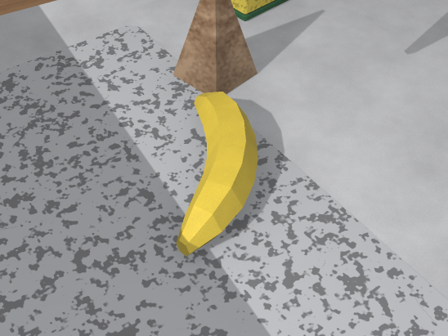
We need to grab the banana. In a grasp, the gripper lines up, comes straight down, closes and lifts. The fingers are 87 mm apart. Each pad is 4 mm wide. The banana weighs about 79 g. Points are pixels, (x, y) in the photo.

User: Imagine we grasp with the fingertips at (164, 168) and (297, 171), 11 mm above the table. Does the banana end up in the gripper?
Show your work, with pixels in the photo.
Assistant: Way in: clear.
The fingers overlap it by 18 mm from their tips.
Width at the pads: 33 mm
Once gripped, the pads press on it about 5° from head-on.
Weight: about 79 g
Center of mass: (223, 158), 10 mm horizontally from the middle of where it's gripped
The pads can hold that.
Answer: Yes
